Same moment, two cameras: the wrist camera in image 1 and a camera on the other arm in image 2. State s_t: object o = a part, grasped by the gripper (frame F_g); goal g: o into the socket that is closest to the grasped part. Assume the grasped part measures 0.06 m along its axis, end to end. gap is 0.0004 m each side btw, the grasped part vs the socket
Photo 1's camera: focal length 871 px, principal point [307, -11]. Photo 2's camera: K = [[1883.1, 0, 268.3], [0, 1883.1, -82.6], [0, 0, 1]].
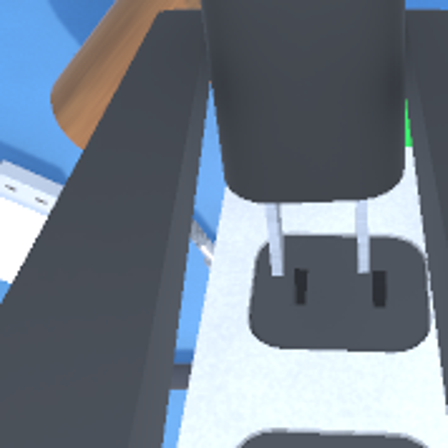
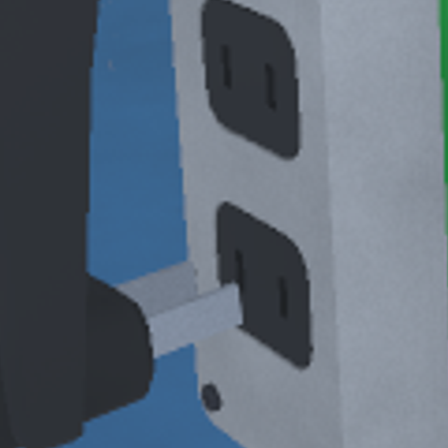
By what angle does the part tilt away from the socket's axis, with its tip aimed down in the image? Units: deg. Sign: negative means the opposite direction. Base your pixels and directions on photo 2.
-2

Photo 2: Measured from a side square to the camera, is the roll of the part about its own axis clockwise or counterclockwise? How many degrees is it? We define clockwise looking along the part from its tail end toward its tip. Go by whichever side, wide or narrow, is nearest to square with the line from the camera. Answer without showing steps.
26° clockwise

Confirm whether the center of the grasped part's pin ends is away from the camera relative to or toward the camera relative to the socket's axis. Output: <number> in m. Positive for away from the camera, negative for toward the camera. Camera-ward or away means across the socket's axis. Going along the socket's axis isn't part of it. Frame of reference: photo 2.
-0.0038

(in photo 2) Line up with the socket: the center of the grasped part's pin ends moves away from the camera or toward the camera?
away

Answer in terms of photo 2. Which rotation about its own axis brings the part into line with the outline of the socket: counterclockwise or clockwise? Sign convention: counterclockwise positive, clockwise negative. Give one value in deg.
-3

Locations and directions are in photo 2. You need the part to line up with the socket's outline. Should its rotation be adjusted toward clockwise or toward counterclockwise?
It should be adjusted toward clockwise.

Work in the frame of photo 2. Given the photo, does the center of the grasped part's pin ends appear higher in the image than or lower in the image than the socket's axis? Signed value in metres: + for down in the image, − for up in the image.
-0.0012

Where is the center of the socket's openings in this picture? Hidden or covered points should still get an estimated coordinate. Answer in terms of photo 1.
[339, 287]

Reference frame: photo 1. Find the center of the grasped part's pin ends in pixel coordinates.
[320, 259]

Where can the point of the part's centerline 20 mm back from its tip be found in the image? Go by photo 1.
[313, 156]

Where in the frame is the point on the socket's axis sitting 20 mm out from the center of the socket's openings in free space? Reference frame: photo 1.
[338, 195]

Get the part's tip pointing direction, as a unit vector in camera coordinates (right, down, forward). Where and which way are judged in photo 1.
[0.05, 0.86, 0.50]

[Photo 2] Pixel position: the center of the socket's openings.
[261, 284]

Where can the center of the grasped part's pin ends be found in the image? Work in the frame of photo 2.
[216, 290]

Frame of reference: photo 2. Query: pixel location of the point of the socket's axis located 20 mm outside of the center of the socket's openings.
[151, 320]

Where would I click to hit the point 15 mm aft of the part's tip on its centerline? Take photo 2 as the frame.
[133, 321]

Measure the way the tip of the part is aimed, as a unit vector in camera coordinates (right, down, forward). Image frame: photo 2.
[0.82, -0.21, 0.53]

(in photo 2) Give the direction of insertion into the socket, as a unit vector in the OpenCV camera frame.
[0.84, -0.18, 0.51]

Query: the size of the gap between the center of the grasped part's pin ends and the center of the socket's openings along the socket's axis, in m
0.0097

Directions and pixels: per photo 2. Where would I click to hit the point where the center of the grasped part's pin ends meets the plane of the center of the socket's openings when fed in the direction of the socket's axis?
[269, 273]

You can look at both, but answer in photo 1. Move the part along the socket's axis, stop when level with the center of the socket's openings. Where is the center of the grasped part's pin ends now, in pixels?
[321, 302]

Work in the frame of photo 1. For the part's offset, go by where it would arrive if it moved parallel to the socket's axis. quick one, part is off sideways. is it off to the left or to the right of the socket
to the left

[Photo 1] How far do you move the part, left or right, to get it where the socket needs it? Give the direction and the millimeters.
2.9 mm right
